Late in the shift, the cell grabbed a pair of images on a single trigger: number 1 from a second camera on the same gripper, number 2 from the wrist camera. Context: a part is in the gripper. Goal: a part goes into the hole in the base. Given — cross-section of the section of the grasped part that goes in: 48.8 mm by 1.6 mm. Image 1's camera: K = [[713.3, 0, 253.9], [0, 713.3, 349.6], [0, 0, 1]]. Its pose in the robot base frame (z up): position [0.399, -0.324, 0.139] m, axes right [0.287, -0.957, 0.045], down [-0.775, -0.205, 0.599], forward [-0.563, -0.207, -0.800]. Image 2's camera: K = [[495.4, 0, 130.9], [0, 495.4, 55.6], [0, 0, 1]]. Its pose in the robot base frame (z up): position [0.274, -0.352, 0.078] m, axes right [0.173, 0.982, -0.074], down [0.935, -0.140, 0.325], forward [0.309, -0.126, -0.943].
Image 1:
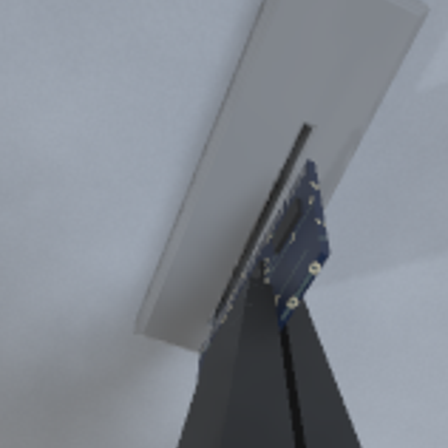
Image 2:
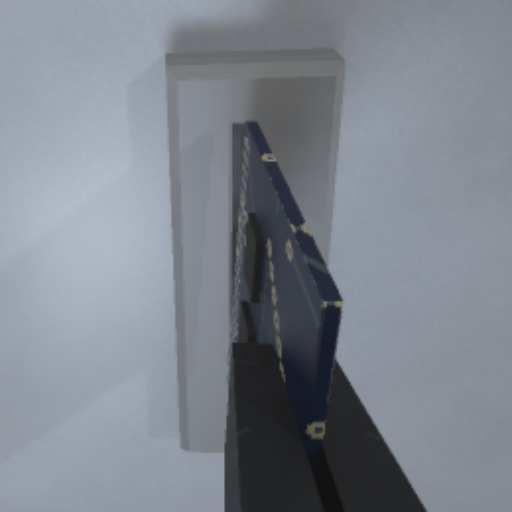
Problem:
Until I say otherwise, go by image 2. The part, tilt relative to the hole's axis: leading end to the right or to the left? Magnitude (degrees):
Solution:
Left, 2°

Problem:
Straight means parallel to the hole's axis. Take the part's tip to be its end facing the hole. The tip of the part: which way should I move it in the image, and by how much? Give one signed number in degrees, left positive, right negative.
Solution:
-2°

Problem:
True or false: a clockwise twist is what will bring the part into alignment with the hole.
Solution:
False

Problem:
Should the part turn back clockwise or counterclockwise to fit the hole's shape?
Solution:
counterclockwise

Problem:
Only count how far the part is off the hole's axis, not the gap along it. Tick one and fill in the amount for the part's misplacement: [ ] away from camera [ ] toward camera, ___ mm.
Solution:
Toward camera, 3 mm
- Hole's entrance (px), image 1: (256, 236)
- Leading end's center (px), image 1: (252, 264)
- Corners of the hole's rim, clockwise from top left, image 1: (303, 125), (312, 129), (217, 328), (209, 325)
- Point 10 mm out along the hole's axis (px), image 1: (258, 260)
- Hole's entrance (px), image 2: (237, 255)
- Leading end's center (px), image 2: (240, 262)
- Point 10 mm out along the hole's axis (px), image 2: (246, 301)
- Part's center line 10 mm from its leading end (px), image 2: (253, 312)
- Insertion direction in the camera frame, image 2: [0.07, -0.33, 0.94]
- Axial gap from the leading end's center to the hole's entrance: 6 mm
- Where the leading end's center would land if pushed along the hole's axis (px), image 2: (236, 238)
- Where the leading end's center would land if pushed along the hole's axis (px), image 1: (251, 250)

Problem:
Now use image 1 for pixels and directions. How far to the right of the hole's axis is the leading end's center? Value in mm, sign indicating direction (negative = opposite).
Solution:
-1

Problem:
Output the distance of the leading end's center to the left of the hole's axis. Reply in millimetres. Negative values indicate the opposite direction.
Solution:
1
